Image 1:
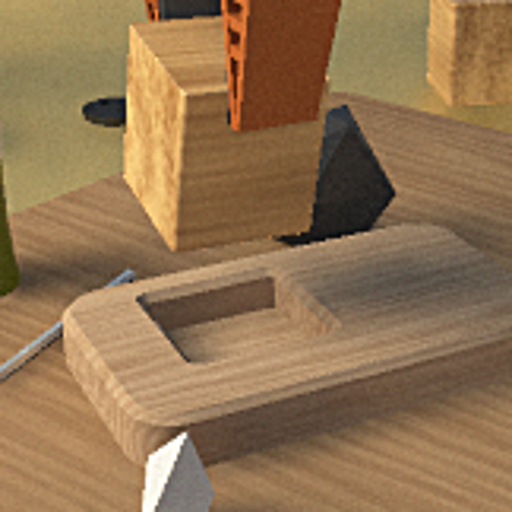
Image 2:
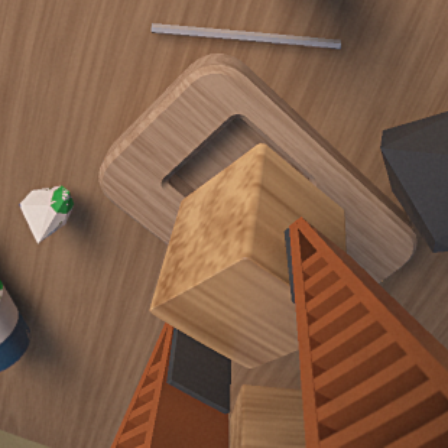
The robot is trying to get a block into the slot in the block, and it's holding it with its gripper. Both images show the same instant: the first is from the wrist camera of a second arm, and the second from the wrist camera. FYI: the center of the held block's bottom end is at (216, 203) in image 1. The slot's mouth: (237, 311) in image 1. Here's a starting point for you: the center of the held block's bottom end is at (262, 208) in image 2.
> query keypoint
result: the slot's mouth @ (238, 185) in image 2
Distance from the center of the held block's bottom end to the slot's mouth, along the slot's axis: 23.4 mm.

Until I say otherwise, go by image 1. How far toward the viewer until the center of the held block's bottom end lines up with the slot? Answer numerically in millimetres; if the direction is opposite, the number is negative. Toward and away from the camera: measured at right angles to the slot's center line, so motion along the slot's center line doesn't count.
8.9
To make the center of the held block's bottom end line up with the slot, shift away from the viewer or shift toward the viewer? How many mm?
Toward, 8.9 mm
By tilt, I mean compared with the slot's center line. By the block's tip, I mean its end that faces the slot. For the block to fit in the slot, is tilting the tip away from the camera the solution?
No
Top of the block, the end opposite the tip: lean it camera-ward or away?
Away
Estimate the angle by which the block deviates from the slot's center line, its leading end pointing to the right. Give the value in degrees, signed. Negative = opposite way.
-7
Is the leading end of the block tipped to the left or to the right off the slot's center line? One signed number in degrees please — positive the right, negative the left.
-7
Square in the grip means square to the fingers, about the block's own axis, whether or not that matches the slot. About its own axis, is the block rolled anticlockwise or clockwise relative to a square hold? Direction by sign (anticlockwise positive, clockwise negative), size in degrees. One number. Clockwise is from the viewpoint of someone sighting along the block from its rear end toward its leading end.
0
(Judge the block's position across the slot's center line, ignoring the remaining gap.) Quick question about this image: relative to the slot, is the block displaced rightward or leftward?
It's displaced leftward.
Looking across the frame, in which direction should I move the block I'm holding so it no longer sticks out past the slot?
To the right.
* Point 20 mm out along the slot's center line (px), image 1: (234, 232)
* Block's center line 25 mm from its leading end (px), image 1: (224, 105)
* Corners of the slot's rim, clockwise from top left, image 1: (142, 297), (273, 268), (335, 326), (196, 361)
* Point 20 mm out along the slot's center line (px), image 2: (238, 221)
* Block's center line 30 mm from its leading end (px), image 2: (251, 294)
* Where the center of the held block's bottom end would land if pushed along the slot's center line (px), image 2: (259, 166)
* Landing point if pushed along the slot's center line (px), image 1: (220, 294)
